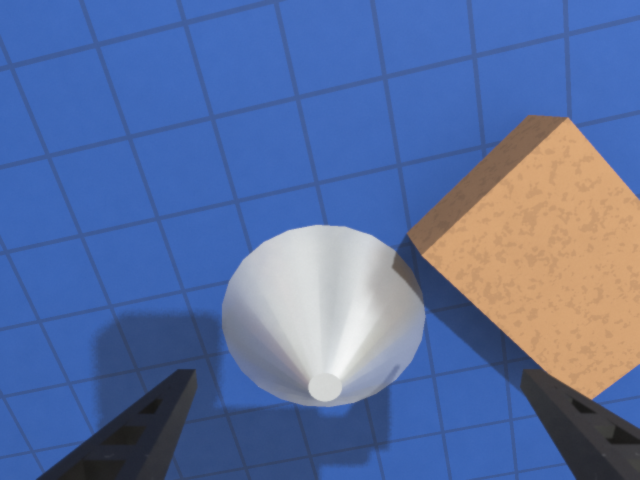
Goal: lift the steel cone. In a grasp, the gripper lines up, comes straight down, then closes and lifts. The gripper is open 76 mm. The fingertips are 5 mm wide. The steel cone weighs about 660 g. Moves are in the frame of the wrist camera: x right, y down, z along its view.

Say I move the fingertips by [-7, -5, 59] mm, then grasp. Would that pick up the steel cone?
No.
